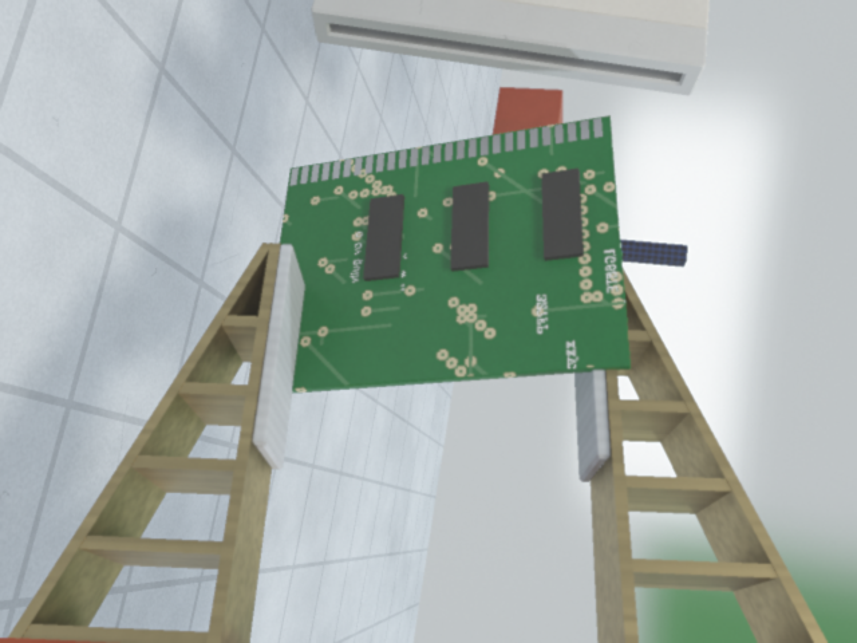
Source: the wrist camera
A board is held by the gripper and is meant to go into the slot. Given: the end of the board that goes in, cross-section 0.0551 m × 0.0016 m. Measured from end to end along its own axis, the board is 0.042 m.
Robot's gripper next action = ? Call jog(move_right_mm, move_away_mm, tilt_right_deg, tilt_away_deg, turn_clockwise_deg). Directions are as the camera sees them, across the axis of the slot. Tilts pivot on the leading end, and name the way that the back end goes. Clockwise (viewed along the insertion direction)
jog(6.5, -12.8, -8, 4, 17)
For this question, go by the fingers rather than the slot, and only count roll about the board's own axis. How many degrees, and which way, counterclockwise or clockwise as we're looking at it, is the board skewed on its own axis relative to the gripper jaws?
17 degrees counterclockwise
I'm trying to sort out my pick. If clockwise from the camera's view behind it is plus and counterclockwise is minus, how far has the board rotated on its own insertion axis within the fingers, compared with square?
-17°
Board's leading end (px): (441, 145)
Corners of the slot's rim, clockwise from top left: (330, 25), (680, 74), (676, 83), (332, 34)
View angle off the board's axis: 51°
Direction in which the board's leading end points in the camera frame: [0.04, -0.90, 0.43]
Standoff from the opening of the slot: 9.9 mm
